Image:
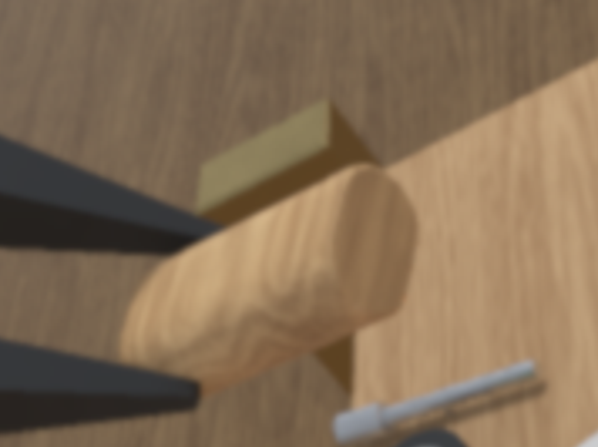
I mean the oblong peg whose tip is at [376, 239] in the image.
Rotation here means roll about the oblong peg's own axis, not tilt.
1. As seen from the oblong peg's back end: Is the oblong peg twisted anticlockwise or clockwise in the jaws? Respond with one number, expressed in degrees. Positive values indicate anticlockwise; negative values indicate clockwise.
4
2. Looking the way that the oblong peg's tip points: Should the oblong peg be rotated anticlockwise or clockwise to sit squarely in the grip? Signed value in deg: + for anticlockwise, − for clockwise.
-4
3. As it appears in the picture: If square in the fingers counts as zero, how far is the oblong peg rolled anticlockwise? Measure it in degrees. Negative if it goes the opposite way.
-4
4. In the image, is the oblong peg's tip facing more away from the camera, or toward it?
toward
